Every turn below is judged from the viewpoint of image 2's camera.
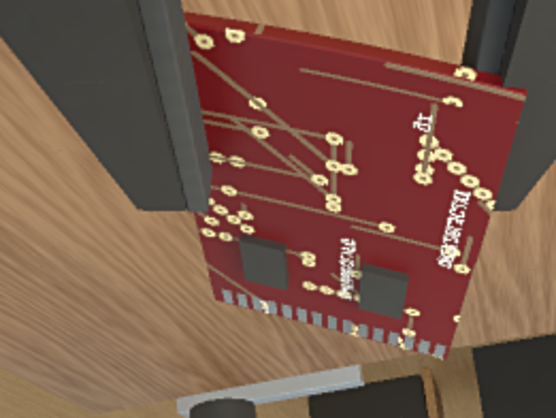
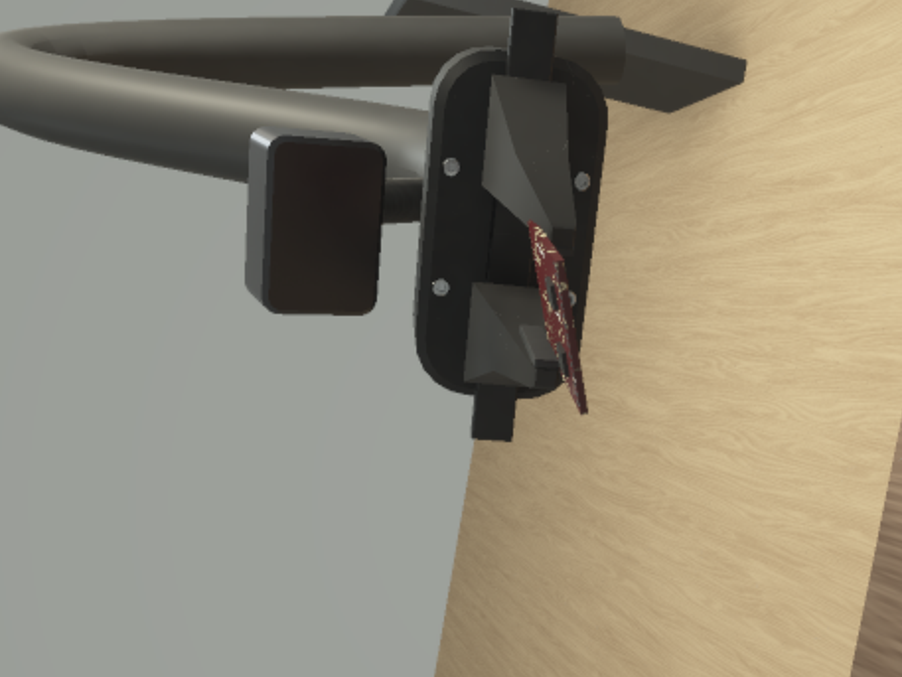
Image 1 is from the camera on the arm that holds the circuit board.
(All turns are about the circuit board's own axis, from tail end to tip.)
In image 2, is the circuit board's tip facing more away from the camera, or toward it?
Toward
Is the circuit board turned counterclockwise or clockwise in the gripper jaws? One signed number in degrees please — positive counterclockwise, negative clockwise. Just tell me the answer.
16
